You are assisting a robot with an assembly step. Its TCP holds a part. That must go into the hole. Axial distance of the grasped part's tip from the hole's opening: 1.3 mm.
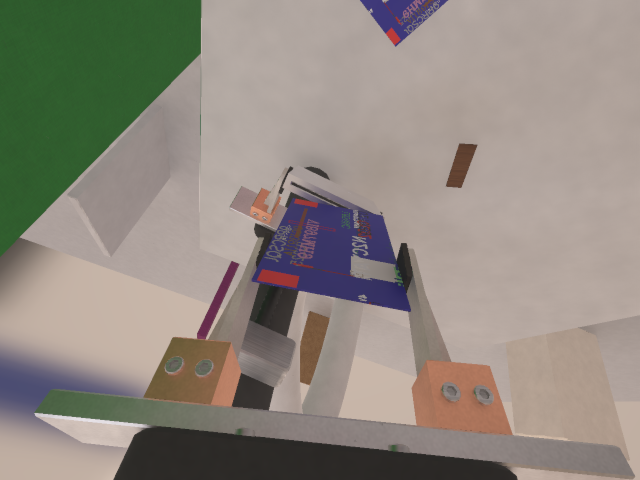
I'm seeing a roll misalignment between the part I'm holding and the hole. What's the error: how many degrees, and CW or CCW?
15° CCW

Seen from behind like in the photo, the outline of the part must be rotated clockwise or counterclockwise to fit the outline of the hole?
clockwise

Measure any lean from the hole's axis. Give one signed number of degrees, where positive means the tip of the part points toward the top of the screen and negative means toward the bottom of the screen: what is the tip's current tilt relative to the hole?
7

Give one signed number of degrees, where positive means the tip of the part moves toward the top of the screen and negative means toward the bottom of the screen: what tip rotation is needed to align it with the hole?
-7

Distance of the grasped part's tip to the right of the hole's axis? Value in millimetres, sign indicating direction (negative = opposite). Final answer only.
2.5

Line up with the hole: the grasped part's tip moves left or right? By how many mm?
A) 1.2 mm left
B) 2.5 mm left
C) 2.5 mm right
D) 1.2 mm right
B

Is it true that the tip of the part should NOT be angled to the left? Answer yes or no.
no

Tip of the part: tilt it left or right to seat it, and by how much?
Left by 2°

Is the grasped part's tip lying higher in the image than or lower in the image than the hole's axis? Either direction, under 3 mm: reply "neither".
neither

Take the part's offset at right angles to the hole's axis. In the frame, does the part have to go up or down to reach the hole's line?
It has to go up in the frame.

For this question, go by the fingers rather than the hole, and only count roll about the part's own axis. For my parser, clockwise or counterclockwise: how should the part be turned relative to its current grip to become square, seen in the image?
counterclockwise

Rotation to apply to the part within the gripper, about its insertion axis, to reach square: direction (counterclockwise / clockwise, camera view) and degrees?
counterclockwise, 8°

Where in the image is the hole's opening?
(333, 203)

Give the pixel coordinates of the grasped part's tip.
(337, 207)

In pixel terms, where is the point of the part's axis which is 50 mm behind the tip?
(334, 246)

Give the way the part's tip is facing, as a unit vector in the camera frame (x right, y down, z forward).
[0.07, -0.41, 0.91]

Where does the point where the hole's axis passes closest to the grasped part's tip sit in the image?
(333, 203)

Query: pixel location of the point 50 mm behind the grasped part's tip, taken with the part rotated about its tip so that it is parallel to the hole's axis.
(339, 233)

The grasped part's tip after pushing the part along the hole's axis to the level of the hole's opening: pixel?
(337, 206)
